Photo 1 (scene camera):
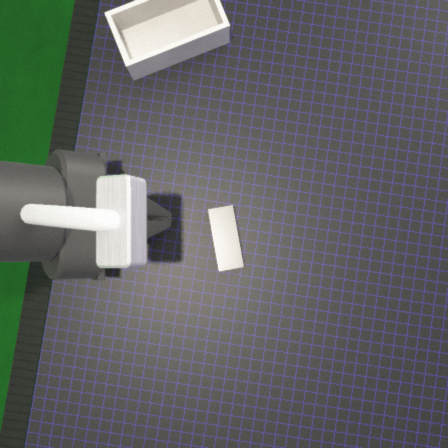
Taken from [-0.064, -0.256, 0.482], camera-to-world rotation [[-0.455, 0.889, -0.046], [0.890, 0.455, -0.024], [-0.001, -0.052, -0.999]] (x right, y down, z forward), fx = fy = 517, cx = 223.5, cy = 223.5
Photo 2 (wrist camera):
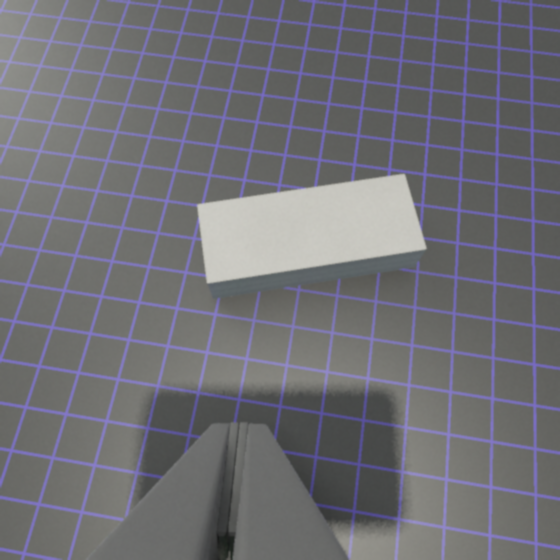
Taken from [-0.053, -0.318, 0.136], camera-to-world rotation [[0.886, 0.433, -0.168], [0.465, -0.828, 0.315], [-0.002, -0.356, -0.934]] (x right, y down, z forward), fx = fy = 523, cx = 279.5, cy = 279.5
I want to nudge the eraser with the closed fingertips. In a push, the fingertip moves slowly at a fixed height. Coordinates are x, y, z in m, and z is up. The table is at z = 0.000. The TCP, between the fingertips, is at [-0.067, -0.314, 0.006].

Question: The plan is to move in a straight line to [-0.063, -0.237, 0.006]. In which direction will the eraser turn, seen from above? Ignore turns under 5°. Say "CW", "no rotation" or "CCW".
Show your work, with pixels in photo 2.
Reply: The push goes from [240, 433] to [383, 192].
In photo 2, it goes mostly up.
The center of mass is at [308, 236].
The push's line passes right of the center of mass.
Pushing up, right of the center of mass, turns it counterclockwise.
Answer: CCW

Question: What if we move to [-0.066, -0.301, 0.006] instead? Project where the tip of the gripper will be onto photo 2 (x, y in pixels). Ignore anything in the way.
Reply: [267, 387]
